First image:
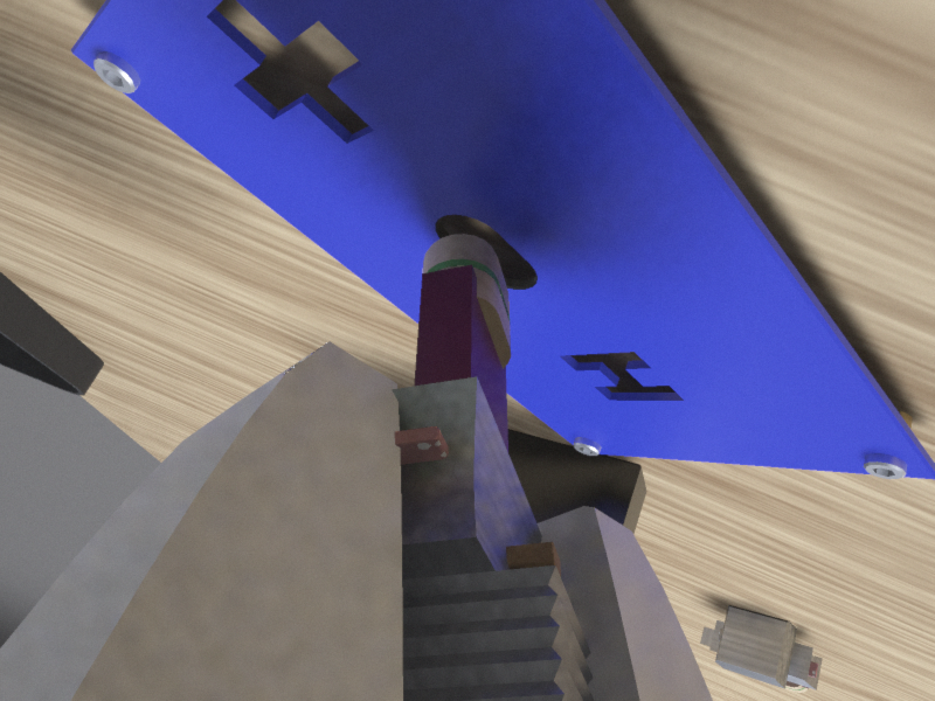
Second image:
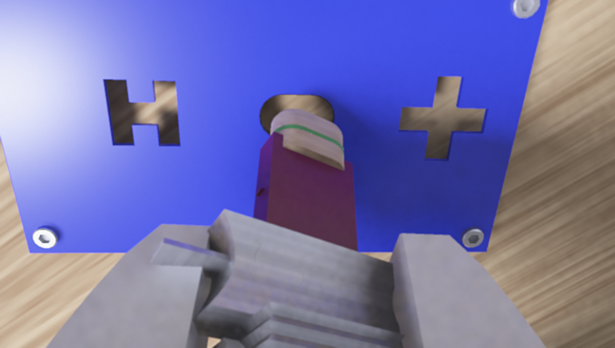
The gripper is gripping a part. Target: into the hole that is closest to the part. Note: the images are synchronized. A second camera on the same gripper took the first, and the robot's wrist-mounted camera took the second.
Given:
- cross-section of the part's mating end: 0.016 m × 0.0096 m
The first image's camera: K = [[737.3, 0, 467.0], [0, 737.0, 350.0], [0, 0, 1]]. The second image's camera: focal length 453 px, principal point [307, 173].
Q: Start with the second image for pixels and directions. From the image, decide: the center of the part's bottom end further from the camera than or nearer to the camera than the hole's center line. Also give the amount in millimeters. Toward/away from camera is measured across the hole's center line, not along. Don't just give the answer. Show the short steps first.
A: The second image: tip at [307, 129], hole at [297, 117]
The first image: tip at [467, 277], hole at [486, 254]
Let g be the gap along the axis, d the offset away from the second image's camera, and s the offset to the right in the second image
s ≈ 1.8 mm
In the second image it looks 3.0 mm out along the axis: 0.31 g + 0.95 d - 0.03 s = 3.0
In the first image it looks 3.8 mm out along the axis: 0.87 g - 0.45 d - 0.19 s = 3.8
Solving: g = 5.5 mm, d = 1.4 mm
=> further, 1.4 mm
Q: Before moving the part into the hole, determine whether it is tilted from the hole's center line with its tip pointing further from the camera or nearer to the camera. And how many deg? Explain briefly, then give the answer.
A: If it were straight, the part would be seen about 20° from end-on
It's seen about 45° from end-on
Its rear end leans 45 - 20 = 25° further from the camera, so its tip points nearer to the camera
=> nearer, 25°
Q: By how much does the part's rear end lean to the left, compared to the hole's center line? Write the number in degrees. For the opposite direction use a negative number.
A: 8
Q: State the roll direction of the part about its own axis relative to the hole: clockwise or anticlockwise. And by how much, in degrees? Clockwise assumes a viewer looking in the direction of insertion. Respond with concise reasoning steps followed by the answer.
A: Across its tip, its midline runs from [276, 116] to [336, 142]
Matched to the hole, that would run from [272, 128] to [342, 131]
So it's rolled about 27° clockwise
=> clockwise, 27°
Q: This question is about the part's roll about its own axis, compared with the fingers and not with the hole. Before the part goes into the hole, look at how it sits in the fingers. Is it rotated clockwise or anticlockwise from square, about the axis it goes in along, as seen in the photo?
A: It's rotated clockwise from square.
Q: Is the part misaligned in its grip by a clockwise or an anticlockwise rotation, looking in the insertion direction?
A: Clockwise
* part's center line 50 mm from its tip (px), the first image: [461, 678]
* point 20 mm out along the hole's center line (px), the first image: [430, 380]
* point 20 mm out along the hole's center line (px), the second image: [301, 150]
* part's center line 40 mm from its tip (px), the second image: [304, 309]
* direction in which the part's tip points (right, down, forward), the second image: [0.01, -0.77, 0.64]
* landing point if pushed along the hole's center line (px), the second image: [305, 121]
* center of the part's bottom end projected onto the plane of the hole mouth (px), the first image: [482, 244]
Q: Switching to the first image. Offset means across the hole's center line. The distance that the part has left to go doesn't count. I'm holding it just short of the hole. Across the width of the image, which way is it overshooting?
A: To the left.
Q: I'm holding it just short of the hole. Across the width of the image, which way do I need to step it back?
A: To the right.
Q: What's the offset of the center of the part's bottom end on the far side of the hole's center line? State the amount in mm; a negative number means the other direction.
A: -2.0
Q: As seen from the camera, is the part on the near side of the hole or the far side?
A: near
